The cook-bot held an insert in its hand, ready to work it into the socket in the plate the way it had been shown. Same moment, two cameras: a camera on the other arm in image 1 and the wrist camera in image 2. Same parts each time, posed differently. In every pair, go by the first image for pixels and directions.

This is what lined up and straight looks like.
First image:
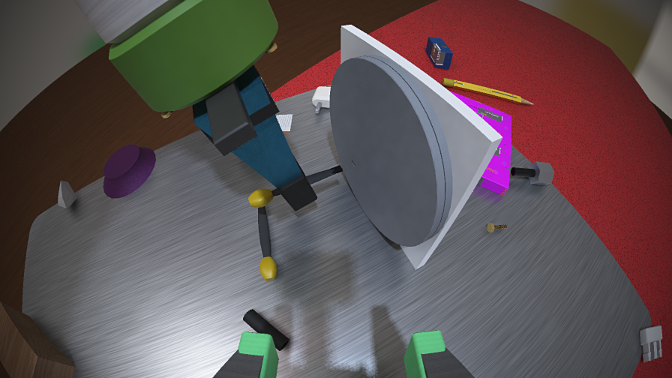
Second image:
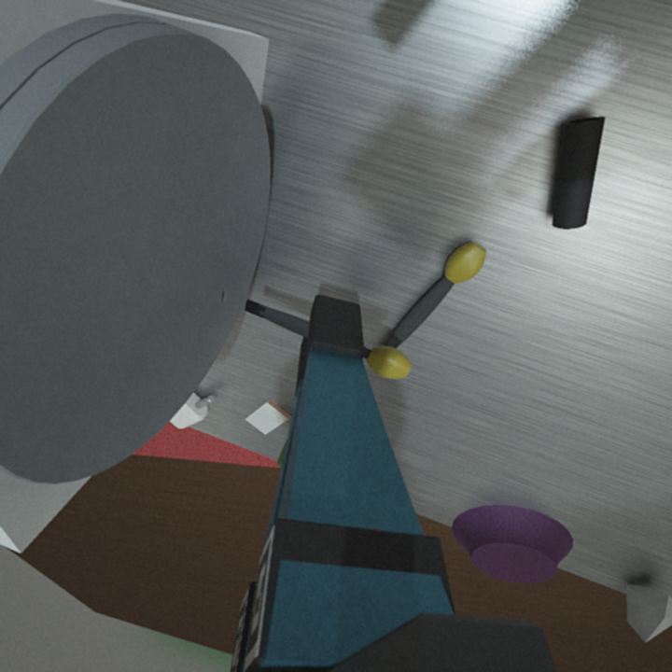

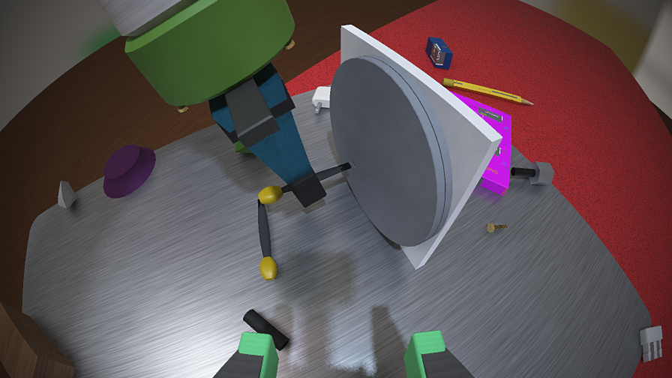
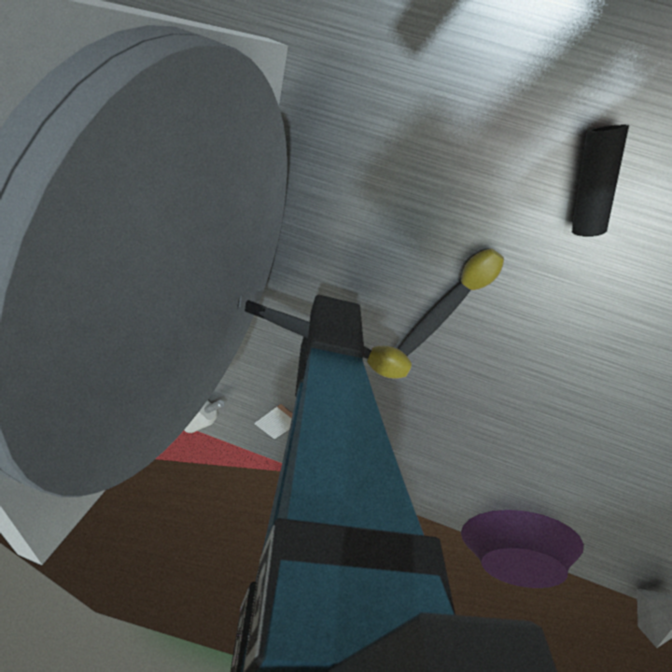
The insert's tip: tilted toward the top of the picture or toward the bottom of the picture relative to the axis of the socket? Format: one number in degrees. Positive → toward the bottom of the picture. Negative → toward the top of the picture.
0
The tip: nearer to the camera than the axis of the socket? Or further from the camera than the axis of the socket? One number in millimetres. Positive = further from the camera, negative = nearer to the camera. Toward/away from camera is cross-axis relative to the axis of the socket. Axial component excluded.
0.3
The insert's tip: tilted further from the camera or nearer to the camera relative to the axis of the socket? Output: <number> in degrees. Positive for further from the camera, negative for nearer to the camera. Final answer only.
0
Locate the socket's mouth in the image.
(353, 163)
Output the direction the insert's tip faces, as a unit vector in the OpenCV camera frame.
[0.90, -0.35, 0.26]

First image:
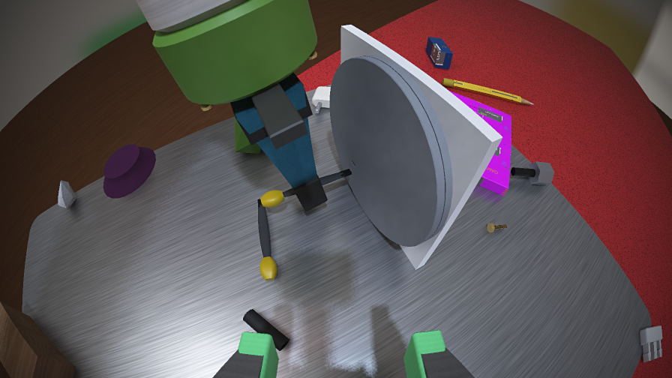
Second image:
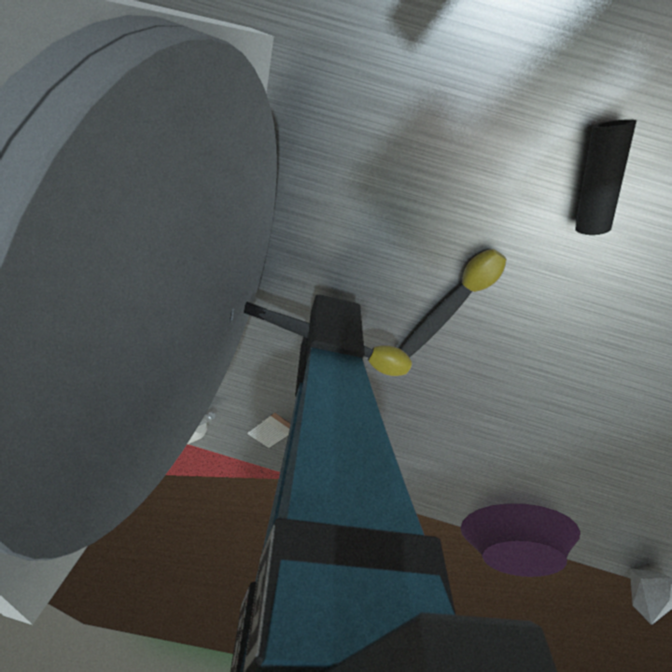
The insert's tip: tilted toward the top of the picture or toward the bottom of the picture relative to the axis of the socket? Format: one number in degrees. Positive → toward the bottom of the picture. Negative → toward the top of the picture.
1
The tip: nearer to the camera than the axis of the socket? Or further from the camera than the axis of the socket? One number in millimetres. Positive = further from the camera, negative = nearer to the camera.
4.9
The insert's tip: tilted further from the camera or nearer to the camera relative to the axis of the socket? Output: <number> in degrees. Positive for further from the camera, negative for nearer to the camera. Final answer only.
-4
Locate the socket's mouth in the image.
(353, 163)
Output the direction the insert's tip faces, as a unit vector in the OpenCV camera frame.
[0.92, -0.33, 0.20]

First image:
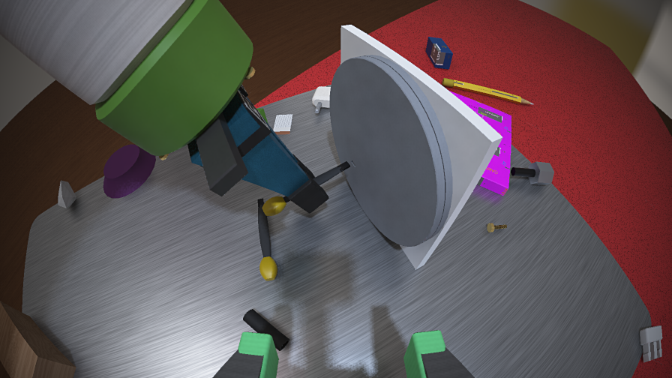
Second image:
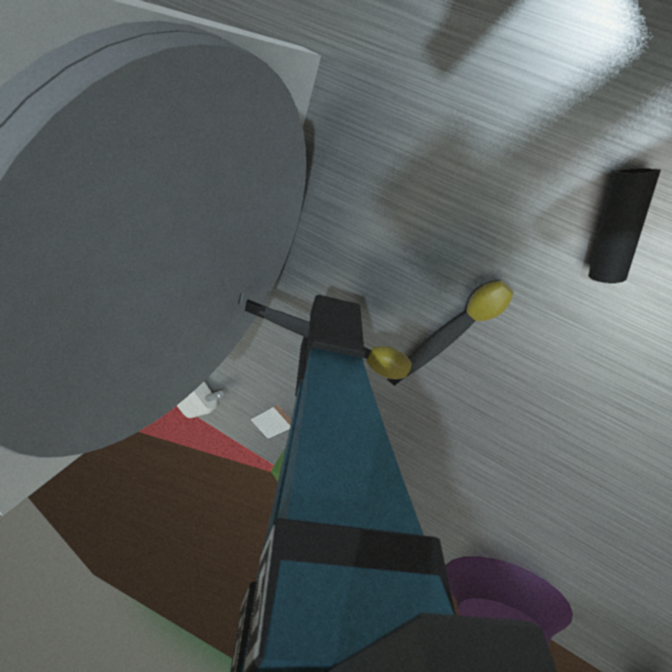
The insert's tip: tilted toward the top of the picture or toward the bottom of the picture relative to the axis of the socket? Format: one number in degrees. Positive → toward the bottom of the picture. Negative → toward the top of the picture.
-9
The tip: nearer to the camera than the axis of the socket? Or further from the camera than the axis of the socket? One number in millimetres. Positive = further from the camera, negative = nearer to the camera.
-1.2
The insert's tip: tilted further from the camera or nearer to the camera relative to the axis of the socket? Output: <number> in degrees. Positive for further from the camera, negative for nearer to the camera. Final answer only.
-5
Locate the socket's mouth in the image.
(353, 163)
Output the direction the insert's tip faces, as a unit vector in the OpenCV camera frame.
[0.85, -0.49, 0.17]
